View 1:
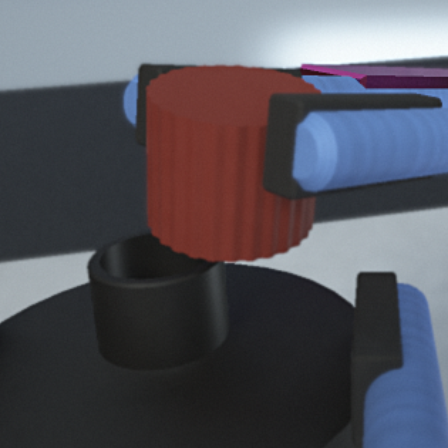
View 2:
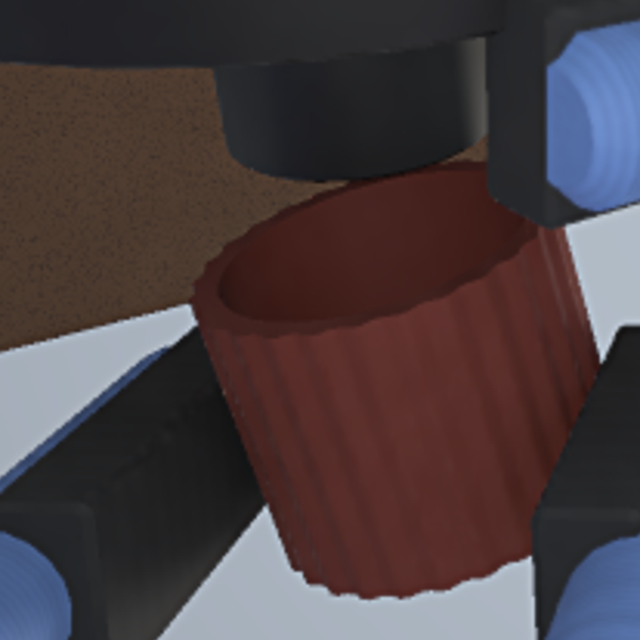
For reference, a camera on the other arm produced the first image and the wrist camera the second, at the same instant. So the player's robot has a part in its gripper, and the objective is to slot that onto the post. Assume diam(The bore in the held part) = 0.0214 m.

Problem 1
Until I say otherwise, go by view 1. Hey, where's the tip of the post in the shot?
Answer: (156, 253)
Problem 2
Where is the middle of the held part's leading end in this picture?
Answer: (232, 217)
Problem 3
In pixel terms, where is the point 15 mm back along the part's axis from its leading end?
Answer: (236, 128)
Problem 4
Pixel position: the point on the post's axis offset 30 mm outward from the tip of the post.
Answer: (135, 54)
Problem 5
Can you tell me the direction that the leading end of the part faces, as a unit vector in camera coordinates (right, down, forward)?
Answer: [-0.12, 0.90, 0.42]
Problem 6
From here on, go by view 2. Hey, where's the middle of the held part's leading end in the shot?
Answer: (376, 239)
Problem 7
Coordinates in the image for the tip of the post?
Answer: (365, 128)
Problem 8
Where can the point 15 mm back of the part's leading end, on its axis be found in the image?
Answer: (435, 419)
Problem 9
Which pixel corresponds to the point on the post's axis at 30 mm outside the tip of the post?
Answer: (411, 460)
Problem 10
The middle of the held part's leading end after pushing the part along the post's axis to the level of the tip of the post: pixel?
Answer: (370, 194)
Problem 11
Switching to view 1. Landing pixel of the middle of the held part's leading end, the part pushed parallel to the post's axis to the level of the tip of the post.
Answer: (233, 238)
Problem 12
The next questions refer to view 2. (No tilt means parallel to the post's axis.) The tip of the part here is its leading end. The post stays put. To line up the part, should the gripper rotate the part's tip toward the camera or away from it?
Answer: Rotate the tip 3° toward the camera.
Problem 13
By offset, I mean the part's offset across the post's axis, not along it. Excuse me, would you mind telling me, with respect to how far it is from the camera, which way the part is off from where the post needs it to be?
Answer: Too near the camera
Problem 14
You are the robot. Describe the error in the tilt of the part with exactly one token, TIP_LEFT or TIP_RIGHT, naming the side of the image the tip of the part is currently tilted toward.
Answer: TIP_LEFT
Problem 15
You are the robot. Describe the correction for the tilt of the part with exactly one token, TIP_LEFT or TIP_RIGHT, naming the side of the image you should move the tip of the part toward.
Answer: TIP_RIGHT
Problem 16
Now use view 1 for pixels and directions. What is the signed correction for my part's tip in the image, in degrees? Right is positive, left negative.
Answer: 5°
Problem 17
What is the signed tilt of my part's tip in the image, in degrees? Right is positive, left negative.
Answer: -5°
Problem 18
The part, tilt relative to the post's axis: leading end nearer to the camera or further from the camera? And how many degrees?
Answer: 8 degrees further
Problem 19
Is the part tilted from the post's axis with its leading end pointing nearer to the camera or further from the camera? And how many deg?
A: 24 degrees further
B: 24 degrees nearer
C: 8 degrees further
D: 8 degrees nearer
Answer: C
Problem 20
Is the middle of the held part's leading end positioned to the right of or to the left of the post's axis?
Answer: right
